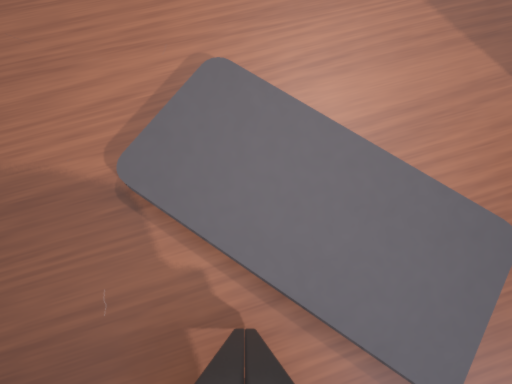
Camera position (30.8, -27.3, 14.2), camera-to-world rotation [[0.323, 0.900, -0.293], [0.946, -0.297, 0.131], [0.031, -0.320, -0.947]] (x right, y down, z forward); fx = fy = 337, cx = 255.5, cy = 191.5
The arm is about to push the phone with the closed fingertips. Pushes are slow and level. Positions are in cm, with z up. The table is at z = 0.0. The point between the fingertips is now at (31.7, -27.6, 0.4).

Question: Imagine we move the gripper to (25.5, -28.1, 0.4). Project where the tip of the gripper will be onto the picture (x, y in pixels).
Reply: (188, 188)

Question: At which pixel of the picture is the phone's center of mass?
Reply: (311, 204)

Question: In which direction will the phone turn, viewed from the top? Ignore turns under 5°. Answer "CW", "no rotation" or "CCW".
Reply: CW
